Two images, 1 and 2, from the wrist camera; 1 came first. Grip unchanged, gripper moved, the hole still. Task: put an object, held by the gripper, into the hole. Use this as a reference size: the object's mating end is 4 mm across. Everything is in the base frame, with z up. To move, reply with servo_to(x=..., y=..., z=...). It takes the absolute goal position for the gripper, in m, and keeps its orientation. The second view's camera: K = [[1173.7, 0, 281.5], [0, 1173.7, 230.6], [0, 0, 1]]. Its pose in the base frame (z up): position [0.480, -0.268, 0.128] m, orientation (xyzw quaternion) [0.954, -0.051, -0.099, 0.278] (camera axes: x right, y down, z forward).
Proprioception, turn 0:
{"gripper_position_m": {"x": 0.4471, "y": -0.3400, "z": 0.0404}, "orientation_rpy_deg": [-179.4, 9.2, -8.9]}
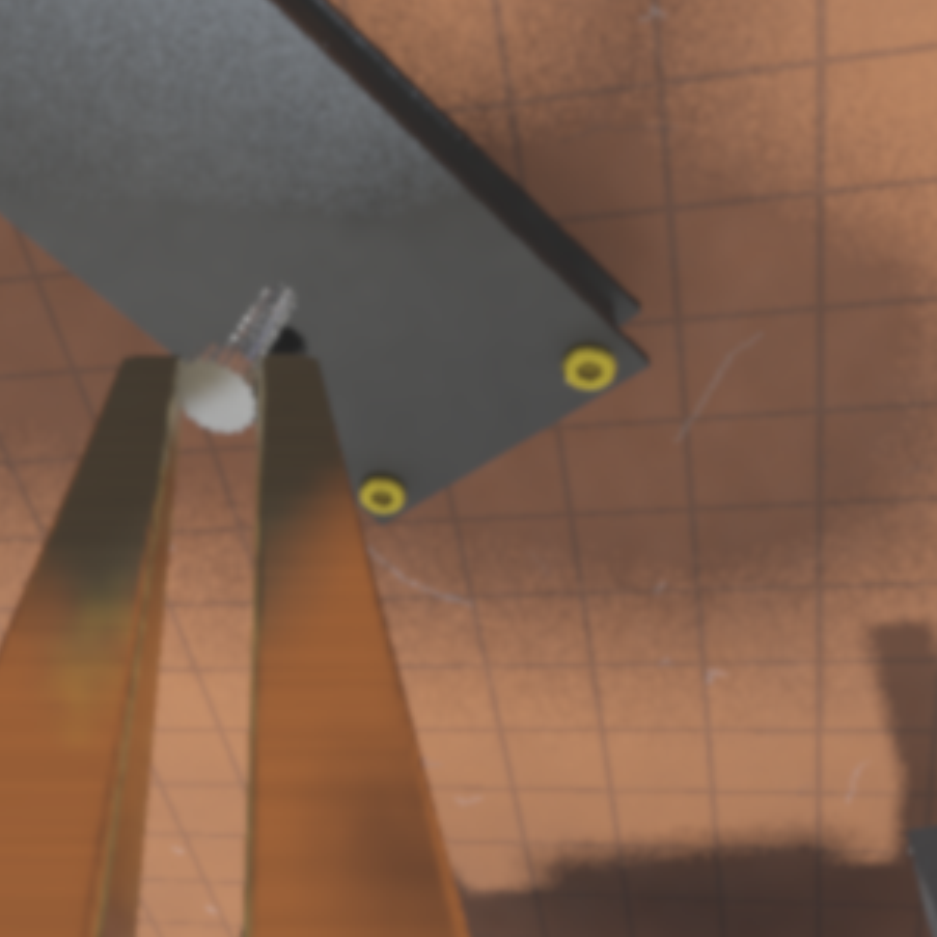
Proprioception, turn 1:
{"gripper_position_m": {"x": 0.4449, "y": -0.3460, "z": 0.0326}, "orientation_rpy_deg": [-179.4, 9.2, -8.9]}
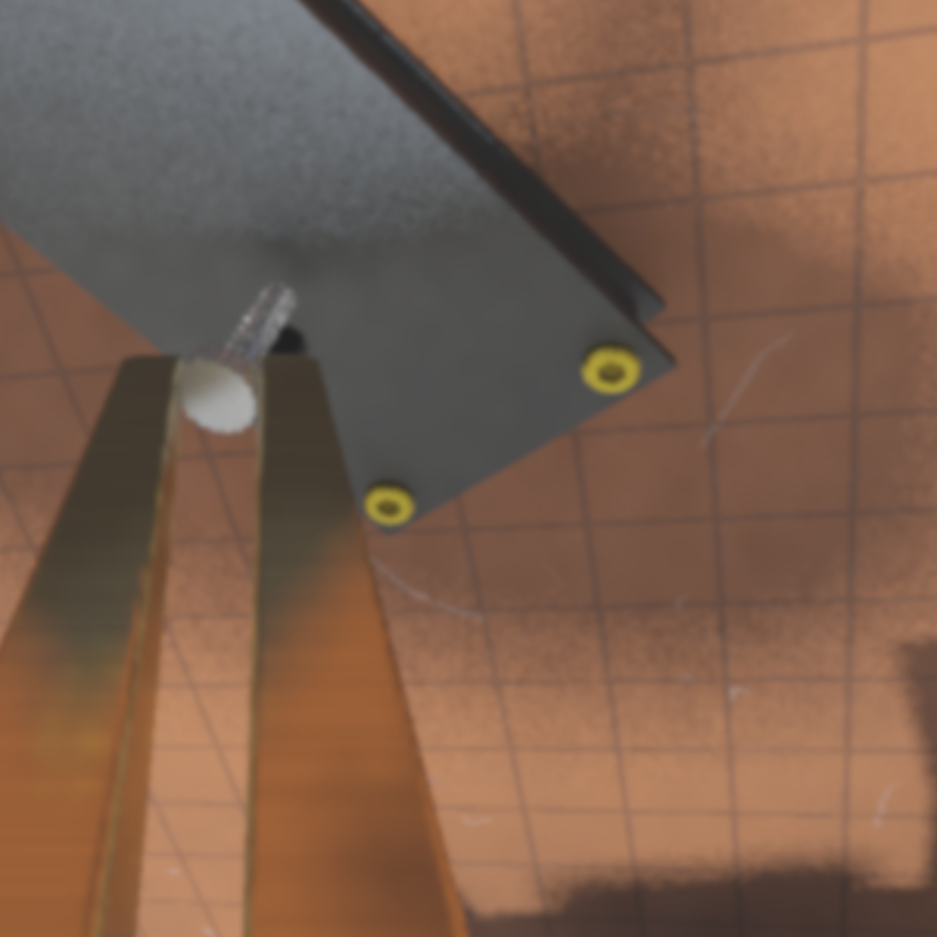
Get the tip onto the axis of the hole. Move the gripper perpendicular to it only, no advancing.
servo_to(x=0.4429, y=-0.3559, z=0.0326)
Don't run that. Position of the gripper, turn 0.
{"x": 0.4471, "y": -0.3400, "z": 0.0404}
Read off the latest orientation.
[-179.4, 9.2, -8.9]
